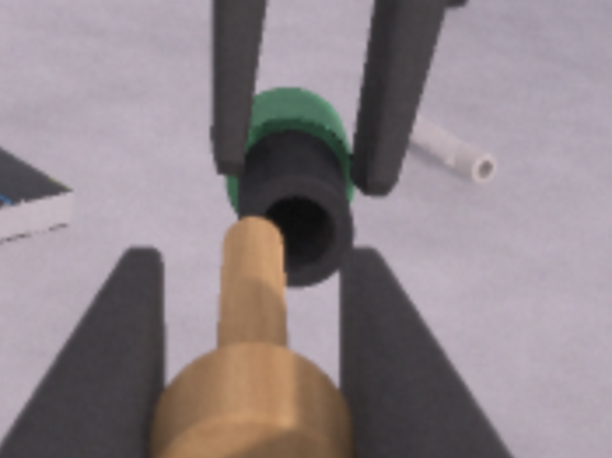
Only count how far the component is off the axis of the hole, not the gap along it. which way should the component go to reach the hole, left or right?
right
